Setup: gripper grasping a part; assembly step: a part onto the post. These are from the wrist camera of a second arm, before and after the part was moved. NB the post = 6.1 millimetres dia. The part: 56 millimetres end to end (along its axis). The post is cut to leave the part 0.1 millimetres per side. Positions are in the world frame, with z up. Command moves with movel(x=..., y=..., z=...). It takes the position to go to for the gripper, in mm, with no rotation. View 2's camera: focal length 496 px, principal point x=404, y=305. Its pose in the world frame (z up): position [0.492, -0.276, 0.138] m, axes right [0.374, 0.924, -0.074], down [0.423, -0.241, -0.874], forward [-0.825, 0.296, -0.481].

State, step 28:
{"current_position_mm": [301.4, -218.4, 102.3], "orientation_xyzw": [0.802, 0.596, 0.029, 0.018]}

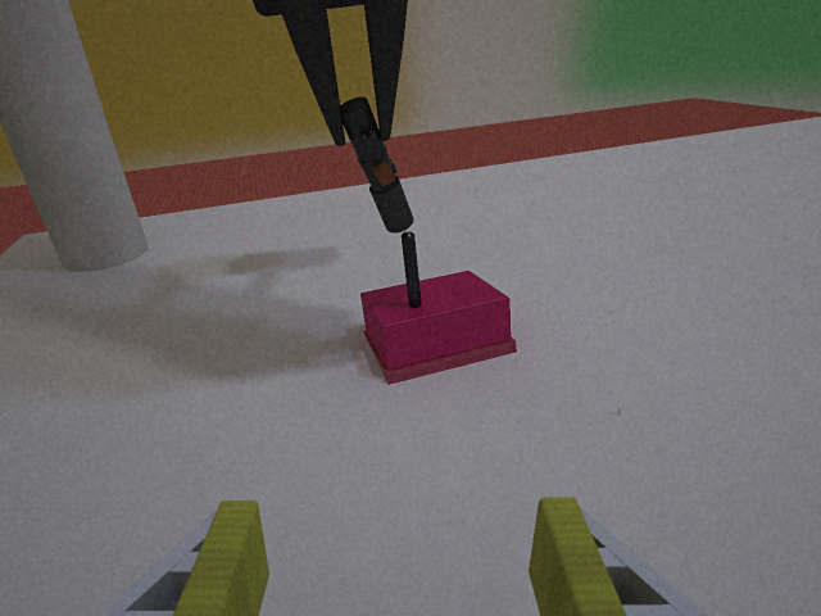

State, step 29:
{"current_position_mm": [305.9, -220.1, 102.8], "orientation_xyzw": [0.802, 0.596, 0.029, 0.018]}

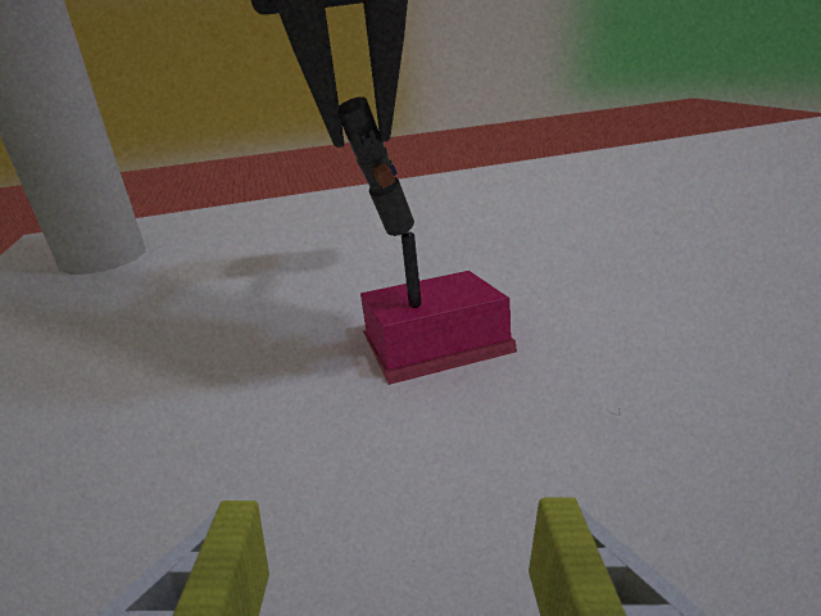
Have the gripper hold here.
movel(x=305.9, y=-220.1, z=102.8)

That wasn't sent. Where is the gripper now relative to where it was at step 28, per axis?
[4.5, -1.7, 0.5]
